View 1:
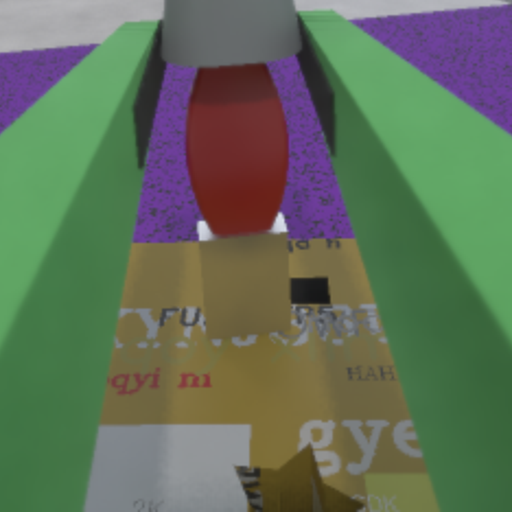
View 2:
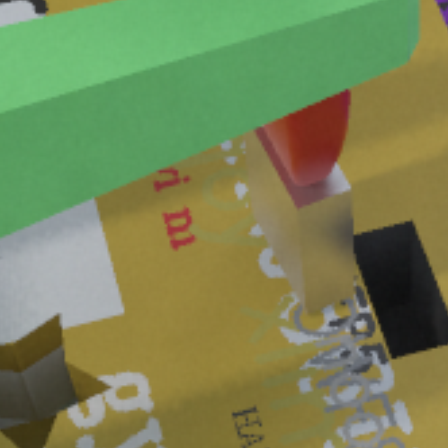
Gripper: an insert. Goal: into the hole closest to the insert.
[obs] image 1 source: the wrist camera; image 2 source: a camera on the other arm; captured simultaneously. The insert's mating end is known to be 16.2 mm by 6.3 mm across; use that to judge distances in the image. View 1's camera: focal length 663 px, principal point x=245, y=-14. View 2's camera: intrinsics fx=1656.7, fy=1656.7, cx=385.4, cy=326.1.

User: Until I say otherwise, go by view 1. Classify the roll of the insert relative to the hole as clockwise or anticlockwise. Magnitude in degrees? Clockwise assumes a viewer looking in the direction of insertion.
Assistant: anticlockwise, 8°
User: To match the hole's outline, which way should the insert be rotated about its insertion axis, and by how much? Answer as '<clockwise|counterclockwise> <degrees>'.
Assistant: clockwise 8
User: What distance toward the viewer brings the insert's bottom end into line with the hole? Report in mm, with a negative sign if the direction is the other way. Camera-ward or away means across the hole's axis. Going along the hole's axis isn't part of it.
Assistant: -9.6
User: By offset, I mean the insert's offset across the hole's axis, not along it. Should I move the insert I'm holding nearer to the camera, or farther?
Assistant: I should move it farther.
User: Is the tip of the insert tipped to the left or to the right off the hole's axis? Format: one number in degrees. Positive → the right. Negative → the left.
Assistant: 0
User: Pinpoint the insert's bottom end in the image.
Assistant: x=247, y=324
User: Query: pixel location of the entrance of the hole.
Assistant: x=285, y=290
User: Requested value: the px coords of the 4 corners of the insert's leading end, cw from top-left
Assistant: x=207, y=317, x=284, y=308, x=289, y=330, x=208, y=340
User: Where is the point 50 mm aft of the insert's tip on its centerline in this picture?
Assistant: x=232, y=79
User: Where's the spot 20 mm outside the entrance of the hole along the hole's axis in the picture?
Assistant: x=281, y=203
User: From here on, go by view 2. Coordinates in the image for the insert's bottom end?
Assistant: x=303, y=256
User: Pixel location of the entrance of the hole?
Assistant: x=402, y=287
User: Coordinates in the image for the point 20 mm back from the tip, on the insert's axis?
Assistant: x=294, y=150
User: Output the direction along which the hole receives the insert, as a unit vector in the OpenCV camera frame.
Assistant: [0.00, 0.54, 0.84]
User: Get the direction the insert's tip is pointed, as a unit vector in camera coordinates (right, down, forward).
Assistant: [0.00, 0.54, 0.84]
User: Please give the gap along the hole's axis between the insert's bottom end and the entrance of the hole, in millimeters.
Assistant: 0.4 mm
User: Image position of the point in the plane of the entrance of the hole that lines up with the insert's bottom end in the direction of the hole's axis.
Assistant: x=303, y=259
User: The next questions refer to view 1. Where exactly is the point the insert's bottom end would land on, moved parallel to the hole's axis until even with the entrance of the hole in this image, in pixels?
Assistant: x=247, y=326
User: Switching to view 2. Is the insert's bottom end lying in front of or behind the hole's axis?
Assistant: behind
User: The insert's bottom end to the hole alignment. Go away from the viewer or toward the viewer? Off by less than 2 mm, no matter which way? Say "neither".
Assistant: toward
